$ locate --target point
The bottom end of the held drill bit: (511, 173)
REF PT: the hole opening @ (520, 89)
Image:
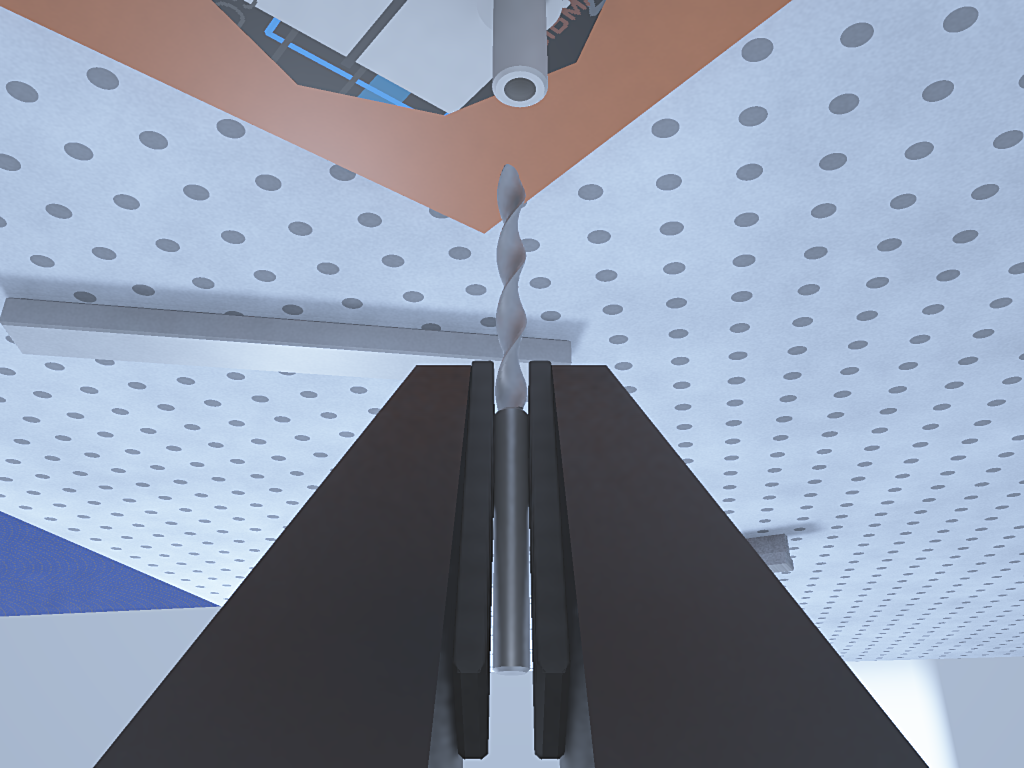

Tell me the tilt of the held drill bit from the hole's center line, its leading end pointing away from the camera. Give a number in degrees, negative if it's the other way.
0
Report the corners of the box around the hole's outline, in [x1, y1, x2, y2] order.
[504, 77, 536, 101]
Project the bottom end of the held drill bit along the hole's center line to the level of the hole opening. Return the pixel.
(511, 91)
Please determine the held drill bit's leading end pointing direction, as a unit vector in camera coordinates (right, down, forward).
[0.00, -0.89, 0.46]
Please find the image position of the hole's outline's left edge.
(504, 89)
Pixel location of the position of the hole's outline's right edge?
(536, 89)
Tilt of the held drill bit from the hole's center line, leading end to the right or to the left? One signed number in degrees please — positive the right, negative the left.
0
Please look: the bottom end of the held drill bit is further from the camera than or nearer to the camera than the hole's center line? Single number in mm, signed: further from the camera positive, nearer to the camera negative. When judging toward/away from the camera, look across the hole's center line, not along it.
0.3
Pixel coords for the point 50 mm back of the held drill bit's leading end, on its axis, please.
(511, 668)
